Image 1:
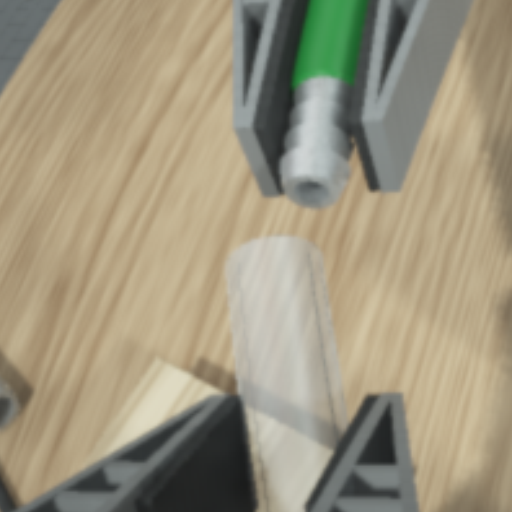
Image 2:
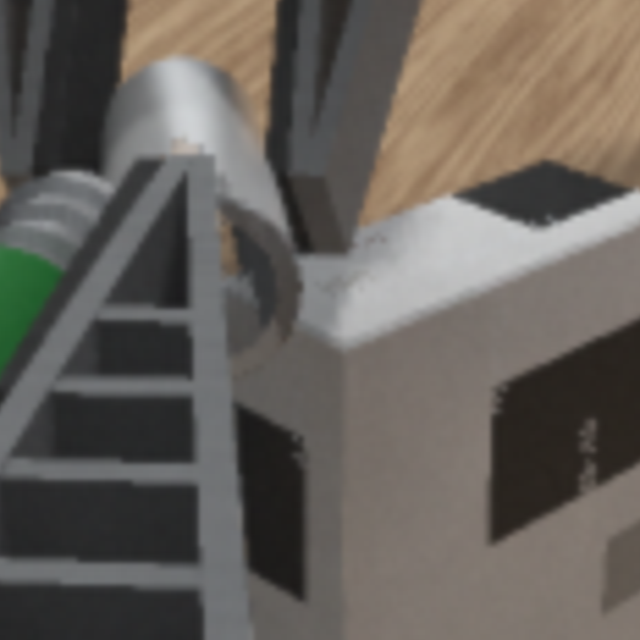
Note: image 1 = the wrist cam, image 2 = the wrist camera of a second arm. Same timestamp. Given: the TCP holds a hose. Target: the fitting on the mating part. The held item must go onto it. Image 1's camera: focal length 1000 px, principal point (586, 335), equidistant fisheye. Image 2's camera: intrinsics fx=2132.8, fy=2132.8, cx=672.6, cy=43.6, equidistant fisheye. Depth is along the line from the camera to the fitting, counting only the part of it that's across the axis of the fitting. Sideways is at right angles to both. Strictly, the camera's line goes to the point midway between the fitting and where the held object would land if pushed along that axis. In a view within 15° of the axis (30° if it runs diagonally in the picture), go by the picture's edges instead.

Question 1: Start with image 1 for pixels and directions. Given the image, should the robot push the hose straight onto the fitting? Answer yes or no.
No. Tilt the hose's back end 14° left, pivoting on its leading end. Shift the hose 4.0 mm right and 9.5 mm closer to the camera. Then slide it straight on.
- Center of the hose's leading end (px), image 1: (273, 261)
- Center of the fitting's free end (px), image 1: (311, 192)
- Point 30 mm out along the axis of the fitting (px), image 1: (285, 374)
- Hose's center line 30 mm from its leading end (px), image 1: (298, 444)
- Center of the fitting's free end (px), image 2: (78, 229)
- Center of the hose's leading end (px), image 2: (201, 292)
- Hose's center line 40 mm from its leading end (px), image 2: (183, 153)
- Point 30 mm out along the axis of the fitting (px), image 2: (164, 97)
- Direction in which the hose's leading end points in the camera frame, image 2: [0.25, 0.21, -0.95]
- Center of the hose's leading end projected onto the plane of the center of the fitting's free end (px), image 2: (183, 332)
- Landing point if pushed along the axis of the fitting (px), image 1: (280, 223)
